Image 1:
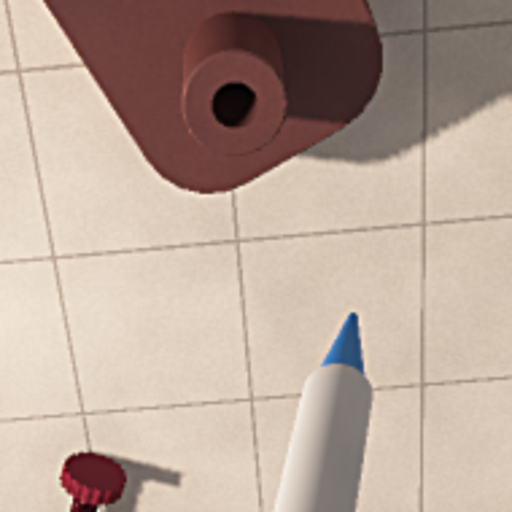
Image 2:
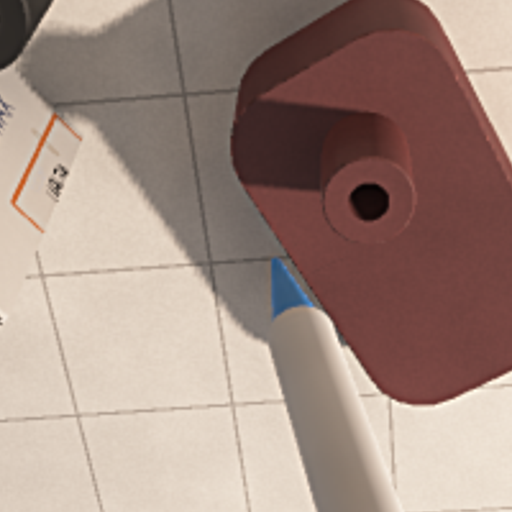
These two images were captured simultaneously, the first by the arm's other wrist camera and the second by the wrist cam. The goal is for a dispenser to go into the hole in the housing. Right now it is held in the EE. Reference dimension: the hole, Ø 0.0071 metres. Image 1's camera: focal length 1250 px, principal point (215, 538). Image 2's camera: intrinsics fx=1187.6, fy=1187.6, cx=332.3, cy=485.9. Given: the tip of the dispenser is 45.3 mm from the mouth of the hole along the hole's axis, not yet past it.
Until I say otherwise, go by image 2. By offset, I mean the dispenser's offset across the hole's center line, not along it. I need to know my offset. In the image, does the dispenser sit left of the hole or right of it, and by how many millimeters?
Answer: Left of it, 14 mm
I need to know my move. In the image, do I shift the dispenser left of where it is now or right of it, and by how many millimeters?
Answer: Right of it, 14 mm
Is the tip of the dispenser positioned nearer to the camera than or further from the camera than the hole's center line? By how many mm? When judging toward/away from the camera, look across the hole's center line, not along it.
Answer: Nearer, 12 mm
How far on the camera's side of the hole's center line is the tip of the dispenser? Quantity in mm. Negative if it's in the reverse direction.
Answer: +12
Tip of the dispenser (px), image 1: (352, 317)
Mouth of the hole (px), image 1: (234, 105)
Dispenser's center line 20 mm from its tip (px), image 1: (337, 396)
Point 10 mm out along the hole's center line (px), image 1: (236, 128)
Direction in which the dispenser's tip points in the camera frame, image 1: [0.18, -0.60, 0.78]
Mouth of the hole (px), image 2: (368, 202)
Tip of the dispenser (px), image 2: (275, 261)
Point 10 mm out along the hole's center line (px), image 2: (370, 228)
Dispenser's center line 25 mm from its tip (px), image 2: (308, 359)
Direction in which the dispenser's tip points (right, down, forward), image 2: [-0.19, -0.61, 0.77]
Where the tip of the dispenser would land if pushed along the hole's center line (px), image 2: (283, 133)
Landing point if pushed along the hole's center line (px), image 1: (325, 180)
